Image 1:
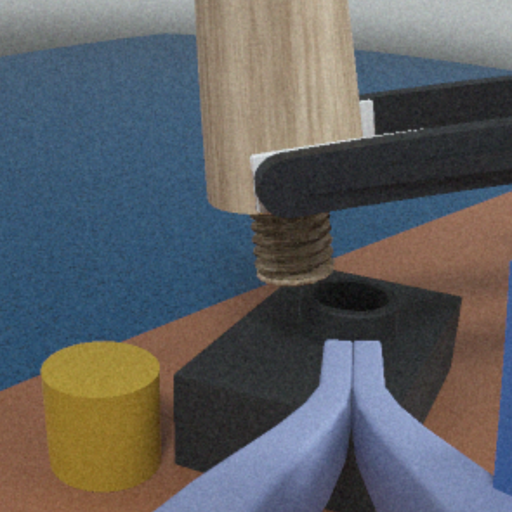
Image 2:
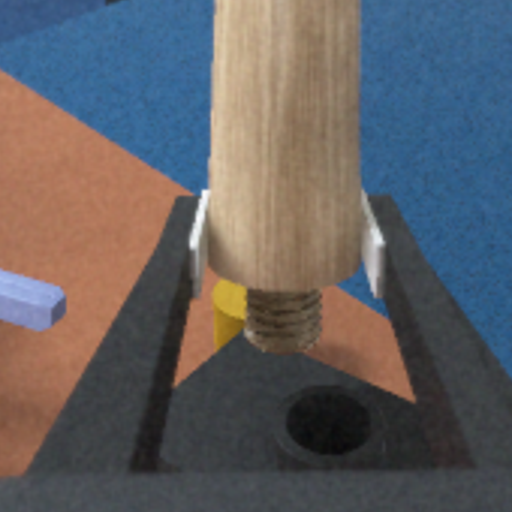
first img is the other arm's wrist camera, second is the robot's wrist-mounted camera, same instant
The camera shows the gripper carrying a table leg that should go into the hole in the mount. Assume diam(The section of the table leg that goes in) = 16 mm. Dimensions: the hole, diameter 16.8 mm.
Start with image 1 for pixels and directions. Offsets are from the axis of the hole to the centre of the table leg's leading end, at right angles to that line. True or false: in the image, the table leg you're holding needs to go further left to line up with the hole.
False

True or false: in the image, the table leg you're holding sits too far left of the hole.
True

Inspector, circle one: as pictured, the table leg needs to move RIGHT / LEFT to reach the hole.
Right

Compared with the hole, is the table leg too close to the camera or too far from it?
Too close

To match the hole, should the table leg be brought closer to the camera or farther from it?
Farther

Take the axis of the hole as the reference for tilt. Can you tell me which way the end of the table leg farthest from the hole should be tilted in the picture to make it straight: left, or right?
Right

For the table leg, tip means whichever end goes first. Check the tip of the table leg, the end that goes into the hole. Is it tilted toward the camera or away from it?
Away from it
